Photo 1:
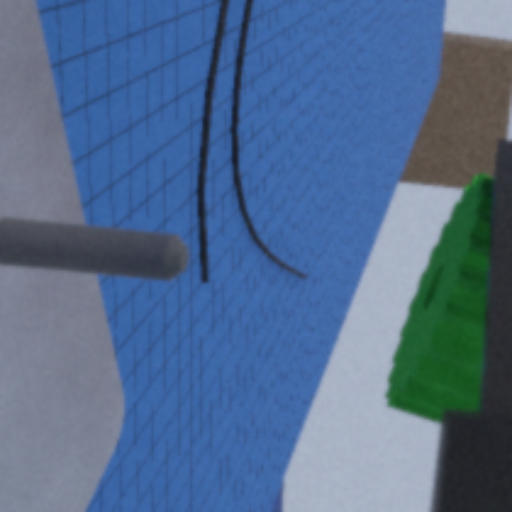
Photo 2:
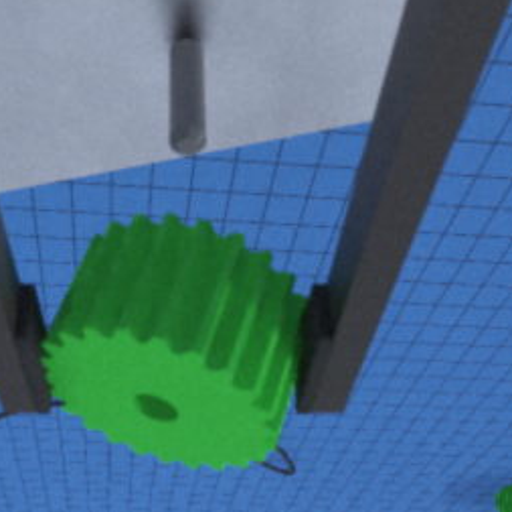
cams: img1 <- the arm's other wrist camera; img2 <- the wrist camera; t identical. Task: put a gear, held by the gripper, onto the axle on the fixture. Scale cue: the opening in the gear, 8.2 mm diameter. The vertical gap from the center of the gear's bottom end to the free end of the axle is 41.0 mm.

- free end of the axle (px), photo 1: (184, 258)
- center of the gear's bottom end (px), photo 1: (433, 286)
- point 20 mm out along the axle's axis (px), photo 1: (308, 271)
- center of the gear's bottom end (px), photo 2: (195, 301)
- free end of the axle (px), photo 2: (187, 146)
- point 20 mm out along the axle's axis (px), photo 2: (188, 221)
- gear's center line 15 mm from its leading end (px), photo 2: (168, 371)
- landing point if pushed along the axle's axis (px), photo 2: (192, 135)
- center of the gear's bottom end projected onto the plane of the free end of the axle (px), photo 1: (178, 261)

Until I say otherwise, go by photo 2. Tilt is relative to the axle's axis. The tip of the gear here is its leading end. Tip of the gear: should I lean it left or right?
Left.

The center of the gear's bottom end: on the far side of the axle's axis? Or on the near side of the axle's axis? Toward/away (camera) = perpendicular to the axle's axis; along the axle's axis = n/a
near side

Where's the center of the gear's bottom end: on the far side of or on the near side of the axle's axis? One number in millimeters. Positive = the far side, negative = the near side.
-3

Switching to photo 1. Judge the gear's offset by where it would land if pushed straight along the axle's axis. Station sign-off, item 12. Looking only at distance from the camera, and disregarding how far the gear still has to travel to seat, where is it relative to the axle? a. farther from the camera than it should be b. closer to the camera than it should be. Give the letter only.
b

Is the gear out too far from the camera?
No

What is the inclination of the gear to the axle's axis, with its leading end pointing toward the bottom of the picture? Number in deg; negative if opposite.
-15
